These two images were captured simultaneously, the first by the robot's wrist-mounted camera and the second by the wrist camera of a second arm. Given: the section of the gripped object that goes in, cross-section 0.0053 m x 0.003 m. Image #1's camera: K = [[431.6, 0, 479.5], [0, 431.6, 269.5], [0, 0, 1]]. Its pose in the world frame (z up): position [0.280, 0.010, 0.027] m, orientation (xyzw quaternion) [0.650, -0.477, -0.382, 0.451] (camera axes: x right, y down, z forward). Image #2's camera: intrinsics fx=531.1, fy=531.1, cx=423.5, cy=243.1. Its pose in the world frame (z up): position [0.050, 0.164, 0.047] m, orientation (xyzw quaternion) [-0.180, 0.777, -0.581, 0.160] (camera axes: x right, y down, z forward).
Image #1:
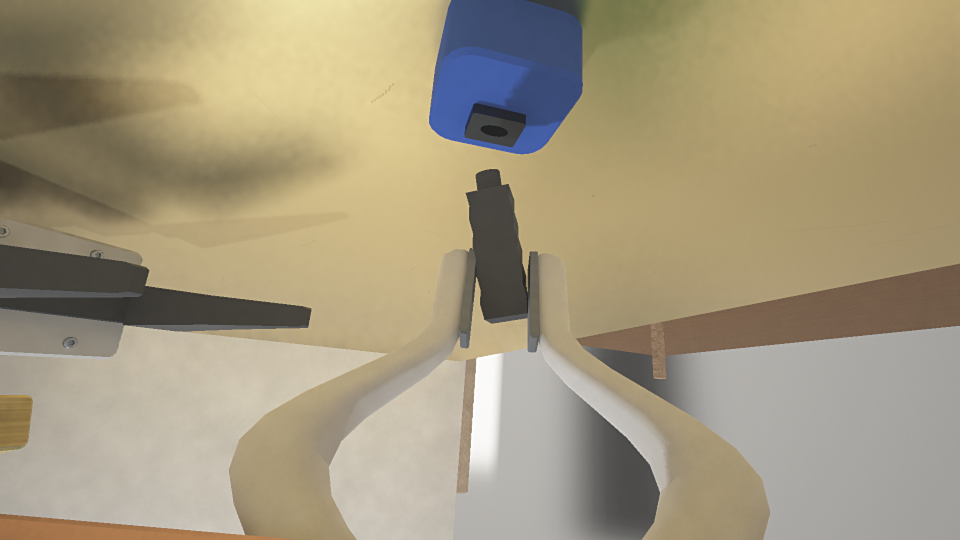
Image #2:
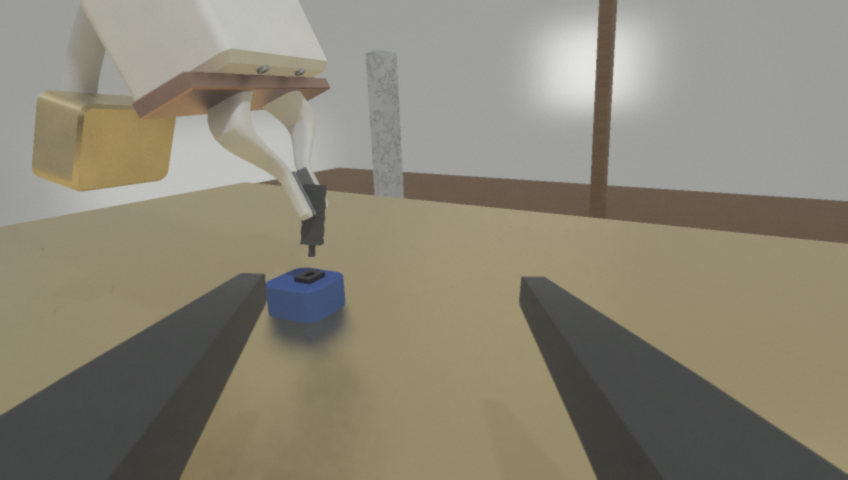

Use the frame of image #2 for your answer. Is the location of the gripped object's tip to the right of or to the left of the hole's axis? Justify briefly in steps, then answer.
Leading end at x=311, y=256, hole at x=309, y=274
Gap along the axis ≈ 8.8 mm
Pushed straight in, it lands at x=313, y=275
Its miss has a component of 3.9 px to the right
Scale that way ≈ 2.29 px/mm
Offset = 3.9 / 2.29 = 1.7 mm
Answer: Right
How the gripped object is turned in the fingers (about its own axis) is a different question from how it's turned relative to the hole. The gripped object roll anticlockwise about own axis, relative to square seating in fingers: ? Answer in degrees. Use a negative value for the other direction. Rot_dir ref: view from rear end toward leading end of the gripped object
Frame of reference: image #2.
10
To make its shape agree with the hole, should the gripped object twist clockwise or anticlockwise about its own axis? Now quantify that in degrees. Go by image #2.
27° clockwise
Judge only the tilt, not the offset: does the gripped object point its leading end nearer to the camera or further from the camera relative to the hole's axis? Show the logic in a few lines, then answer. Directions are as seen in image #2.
If it were straight, the gripped object would be seen about 74° from end-on
It's seen about 82° from end-on
Its rear end leans 82 - 74 = 8° further from the camera, so its leading end points nearer to the camera
Answer: Nearer
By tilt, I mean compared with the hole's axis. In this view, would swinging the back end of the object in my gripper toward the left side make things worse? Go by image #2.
No
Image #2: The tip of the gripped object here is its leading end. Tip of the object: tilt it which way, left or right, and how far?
8° to the right
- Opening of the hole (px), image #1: x=494, y=131
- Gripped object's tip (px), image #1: x=487, y=172
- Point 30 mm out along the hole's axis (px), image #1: x=485, y=263
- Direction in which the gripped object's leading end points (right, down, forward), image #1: [-0.13, -0.96, 0.24]
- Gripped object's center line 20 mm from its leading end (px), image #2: x=313, y=211
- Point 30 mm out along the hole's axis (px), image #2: x=302, y=208
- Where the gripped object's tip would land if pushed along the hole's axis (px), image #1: x=489, y=137
